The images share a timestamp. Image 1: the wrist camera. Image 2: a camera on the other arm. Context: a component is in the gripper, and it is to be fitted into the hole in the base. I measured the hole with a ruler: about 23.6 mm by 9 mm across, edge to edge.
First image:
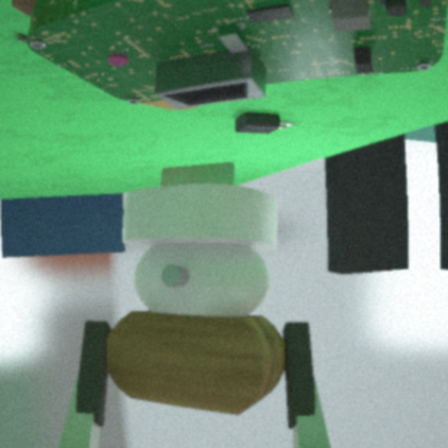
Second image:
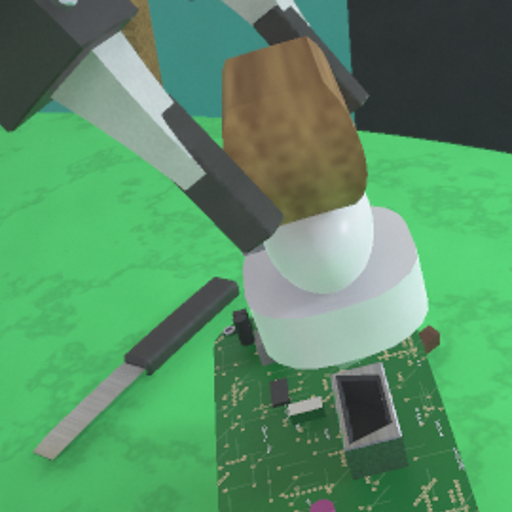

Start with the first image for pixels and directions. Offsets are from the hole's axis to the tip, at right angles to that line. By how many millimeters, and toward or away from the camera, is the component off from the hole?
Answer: 1.8 mm away from the camera.

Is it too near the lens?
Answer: No

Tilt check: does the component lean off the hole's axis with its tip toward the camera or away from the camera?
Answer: away

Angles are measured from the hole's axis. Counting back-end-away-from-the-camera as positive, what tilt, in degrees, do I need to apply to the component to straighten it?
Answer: 2 degrees

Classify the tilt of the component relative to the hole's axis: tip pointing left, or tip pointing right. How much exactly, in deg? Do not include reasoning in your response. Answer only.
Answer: right, 1°
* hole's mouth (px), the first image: [210, 95]
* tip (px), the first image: [203, 168]
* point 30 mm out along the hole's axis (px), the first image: [208, 196]
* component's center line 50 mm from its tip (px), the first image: [196, 348]
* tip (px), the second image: [351, 337]
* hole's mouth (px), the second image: [363, 403]
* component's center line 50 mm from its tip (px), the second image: [290, 138]
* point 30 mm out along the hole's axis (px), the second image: [337, 303]
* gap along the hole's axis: 21.5 mm
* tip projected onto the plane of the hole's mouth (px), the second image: [369, 408]
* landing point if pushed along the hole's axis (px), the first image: [204, 97]
